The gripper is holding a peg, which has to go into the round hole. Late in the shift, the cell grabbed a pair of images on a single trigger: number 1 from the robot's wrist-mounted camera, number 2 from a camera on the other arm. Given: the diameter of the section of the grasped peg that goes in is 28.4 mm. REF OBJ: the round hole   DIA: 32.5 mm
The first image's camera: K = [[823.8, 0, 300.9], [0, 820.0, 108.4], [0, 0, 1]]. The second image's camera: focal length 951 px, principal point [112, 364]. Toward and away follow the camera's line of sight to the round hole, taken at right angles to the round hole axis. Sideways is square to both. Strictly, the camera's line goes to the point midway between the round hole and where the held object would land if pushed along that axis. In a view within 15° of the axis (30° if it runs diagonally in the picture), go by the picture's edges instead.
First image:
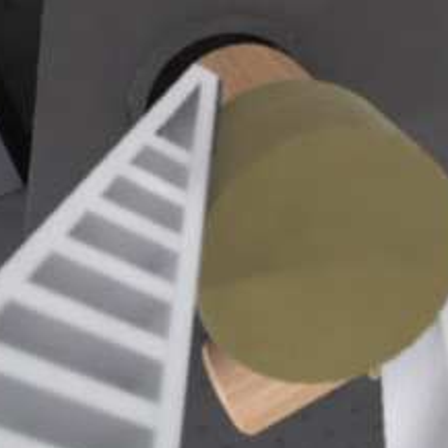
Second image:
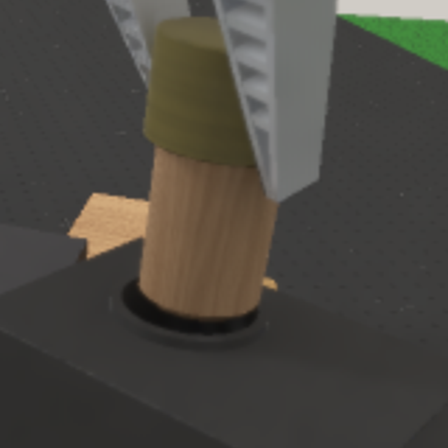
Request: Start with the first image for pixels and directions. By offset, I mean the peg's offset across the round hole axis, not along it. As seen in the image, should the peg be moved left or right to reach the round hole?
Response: Left

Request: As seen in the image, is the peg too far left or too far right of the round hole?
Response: Too far right

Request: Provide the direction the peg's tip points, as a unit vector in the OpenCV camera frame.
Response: [-0.26, -0.30, 0.92]

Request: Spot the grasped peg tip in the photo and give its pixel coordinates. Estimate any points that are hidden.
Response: [241, 115]

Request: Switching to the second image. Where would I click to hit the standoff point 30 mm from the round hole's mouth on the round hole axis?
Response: [208, 180]

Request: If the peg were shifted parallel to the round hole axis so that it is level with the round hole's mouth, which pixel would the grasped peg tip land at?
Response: [197, 303]

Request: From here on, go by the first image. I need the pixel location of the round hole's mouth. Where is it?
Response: [231, 116]

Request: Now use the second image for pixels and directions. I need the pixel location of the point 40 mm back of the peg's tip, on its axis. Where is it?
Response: [225, 128]

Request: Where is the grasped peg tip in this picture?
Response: [198, 296]

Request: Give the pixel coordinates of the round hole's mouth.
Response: [189, 301]

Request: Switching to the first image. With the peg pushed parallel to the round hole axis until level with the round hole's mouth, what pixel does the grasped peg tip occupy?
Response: [239, 112]

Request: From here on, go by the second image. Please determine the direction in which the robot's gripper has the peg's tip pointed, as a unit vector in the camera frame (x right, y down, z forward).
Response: [-0.10, 0.86, 0.50]

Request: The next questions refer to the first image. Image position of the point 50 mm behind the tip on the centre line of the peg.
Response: [314, 230]

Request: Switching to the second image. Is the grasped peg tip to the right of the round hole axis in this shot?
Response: Yes

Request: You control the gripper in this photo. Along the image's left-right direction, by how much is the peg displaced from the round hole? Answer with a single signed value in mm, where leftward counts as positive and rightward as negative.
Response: -1.7 mm
